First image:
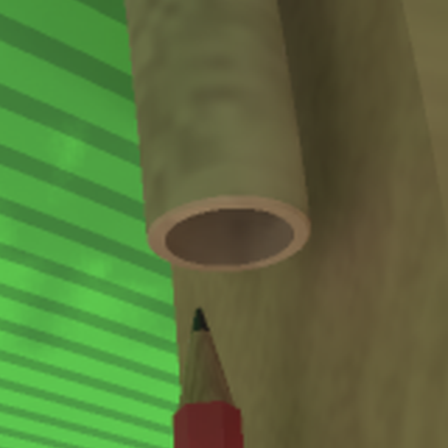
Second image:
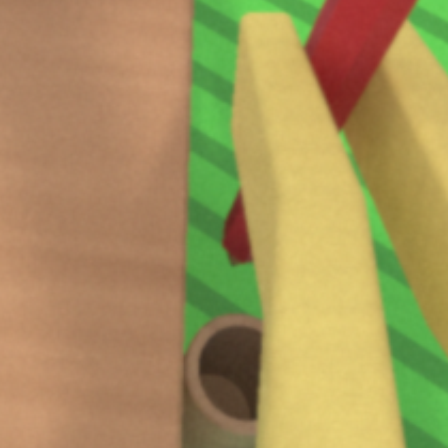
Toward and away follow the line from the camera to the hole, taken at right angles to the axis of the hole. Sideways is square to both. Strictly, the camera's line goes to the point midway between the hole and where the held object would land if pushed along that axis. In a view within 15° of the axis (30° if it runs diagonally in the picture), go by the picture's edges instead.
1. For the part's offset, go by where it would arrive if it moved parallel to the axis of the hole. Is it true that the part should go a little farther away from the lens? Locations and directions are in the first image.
No
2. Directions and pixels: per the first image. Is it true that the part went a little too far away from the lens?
Yes
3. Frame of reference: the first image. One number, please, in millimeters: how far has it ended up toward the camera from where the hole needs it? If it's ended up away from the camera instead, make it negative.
-14.4 mm
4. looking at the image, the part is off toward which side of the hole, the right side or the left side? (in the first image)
the left side
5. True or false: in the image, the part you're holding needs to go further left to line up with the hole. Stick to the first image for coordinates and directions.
False
